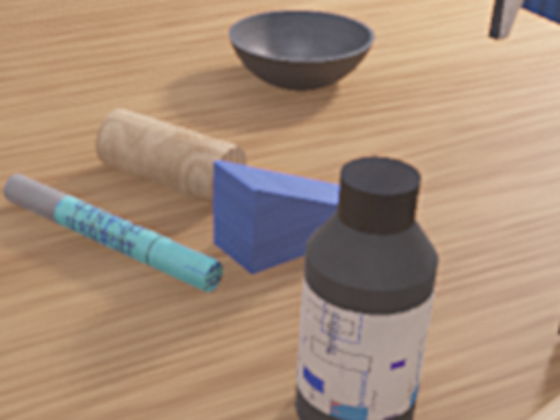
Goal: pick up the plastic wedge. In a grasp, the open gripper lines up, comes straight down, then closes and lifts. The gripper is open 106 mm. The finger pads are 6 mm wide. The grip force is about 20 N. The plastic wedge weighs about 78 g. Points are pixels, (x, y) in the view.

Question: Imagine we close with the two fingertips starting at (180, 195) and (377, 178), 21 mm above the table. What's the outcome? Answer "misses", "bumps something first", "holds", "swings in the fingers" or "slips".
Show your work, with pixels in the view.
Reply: Way in: clear.
The fingers overlap it by 12 mm from their tips.
They meet a corner or a slope.
That's too steep for friction to hold.
Answer: slips
